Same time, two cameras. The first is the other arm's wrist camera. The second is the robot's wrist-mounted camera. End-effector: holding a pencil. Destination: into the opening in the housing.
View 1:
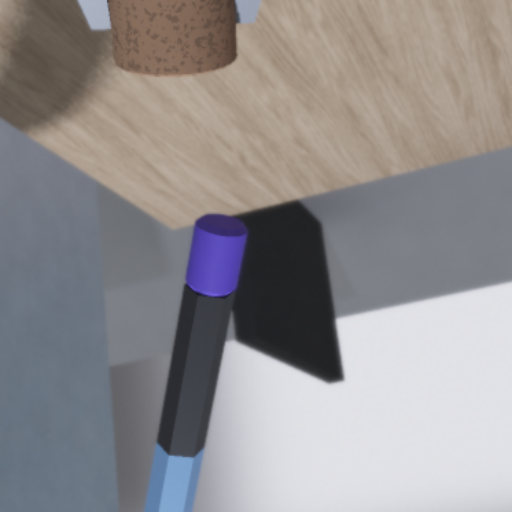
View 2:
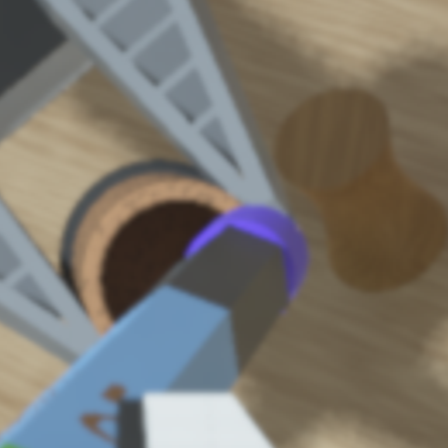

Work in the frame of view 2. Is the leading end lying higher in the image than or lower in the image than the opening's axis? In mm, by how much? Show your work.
Leading end at (255, 257), opening at (179, 279)
Gap along the axis ≈ 28.2 mm
Pushed straight in, it lands at (224, 239)
Its miss has a component of 40.0 px up in the image
Scale that way ≈ 10.29 px/mm
Offset = 40.0 / 10.29 = 3.9 mm
Answer: higher, 3.9 mm
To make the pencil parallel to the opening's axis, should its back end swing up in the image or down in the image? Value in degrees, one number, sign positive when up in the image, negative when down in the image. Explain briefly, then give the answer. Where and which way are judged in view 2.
Leading end at (255, 257)
50 mm back along its center line: (164, 365)
If it were straight, that would be at (340, 304)
The difference has a component of 63.6 px down in the image
At about 15.44 px/mm, that's 63.6 / 15.44 = 4.1 mm
Its back end leans asin(4.1 / 50) = 5° that way, so its leading end points up in the image
Answer: +5
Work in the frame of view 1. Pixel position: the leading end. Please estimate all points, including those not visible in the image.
(222, 221)
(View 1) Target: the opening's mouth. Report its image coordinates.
(176, 60)
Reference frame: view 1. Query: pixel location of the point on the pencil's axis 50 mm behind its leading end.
(176, 465)
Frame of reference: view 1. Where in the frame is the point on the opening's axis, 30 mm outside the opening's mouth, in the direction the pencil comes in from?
(188, 232)
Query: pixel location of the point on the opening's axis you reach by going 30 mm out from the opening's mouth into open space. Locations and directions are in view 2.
(206, 304)
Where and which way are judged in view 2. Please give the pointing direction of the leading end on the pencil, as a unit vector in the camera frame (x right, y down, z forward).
[0.22, -0.28, 0.93]
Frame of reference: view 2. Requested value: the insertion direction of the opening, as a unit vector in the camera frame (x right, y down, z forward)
[0.00, -0.20, 0.98]
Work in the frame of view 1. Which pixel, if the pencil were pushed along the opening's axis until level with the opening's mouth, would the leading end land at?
(213, 58)
